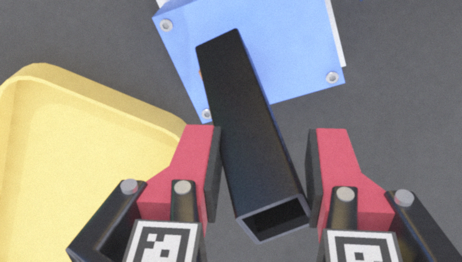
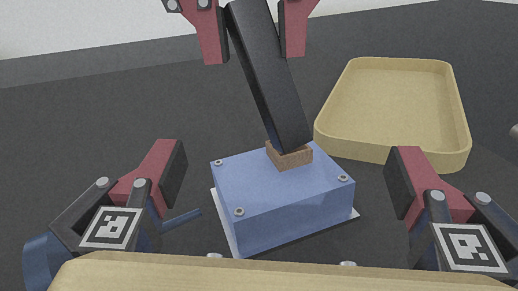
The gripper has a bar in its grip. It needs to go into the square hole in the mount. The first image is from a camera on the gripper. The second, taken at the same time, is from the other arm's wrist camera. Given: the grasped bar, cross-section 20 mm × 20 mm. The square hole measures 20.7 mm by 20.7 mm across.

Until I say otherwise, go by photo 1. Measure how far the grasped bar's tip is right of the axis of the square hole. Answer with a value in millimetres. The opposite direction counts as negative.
-6.3
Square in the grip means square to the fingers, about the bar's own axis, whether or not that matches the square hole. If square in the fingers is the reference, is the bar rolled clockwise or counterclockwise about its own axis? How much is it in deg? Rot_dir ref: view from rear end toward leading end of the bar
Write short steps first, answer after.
Across its leading end, its midline runs from [203, 64] to [245, 44]
Square in the fingers, that would run from [201, 58] to [246, 51]
So it's rolled about 19° counterclockwise
=> Counterclockwise, 19 degrees
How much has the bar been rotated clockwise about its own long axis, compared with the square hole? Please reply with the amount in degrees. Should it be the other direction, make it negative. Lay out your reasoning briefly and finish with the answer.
Across its leading end, its midline runs from [203, 64] to [245, 44]
Matched to the square hole, that would run from [203, 63] to [245, 45]
So it's rolled about 2° counterclockwise
=> -2
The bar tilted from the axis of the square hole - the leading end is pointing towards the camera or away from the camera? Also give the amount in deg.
Towards, 11 degrees
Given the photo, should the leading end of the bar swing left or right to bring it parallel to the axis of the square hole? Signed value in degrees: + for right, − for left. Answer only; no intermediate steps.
19
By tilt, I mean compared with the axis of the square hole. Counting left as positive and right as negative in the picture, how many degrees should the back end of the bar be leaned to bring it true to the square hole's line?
19°
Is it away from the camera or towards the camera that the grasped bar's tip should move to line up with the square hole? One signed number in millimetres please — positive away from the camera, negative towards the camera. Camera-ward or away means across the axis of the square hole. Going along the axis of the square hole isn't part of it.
22.4
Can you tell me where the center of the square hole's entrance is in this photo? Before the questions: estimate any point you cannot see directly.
[230, 86]
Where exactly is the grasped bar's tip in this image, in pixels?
[224, 54]
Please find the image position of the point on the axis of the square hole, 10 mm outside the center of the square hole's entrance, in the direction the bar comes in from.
[229, 96]
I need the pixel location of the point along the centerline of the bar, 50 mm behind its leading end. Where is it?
[251, 138]
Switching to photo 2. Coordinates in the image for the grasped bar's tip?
[292, 143]
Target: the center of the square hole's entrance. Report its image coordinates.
[288, 144]
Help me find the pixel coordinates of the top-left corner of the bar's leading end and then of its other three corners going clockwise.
[272, 147], [299, 134], [314, 139], [284, 154]
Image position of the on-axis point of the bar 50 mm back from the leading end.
[263, 63]
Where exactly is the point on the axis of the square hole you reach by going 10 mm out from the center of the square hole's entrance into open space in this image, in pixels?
[287, 132]
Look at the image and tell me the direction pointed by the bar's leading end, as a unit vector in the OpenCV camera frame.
[0.36, 0.89, 0.29]
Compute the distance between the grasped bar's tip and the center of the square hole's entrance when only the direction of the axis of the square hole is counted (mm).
15.7 mm
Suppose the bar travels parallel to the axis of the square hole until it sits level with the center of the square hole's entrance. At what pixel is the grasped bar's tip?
[293, 164]
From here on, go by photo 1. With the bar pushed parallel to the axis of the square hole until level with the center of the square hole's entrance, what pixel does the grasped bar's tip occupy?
[227, 41]
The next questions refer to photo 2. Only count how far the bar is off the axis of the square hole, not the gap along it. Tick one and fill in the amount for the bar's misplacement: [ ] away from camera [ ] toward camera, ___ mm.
Toward camera, 23.1 mm
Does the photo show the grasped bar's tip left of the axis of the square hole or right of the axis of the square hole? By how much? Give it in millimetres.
Right, 2.8 mm
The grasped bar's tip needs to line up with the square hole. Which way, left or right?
Left
